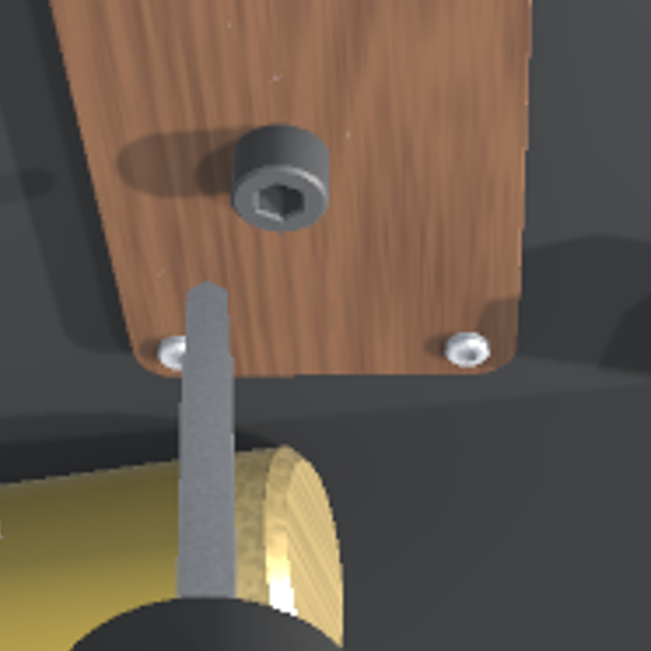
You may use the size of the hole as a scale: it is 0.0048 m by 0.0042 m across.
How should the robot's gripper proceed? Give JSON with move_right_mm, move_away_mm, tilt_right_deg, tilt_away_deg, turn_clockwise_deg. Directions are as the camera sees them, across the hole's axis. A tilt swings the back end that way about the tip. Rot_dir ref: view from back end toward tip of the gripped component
{"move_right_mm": 6.0, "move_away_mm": 6.1, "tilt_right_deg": -3, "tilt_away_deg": 20, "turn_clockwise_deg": -6}
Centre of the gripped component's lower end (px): (207, 299)
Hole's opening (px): (279, 202)
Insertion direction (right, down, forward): [0.07, -0.89, 0.46]
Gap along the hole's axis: 17.5 mm
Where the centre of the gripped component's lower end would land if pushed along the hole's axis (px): (218, 154)
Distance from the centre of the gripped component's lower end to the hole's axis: 8.5 mm
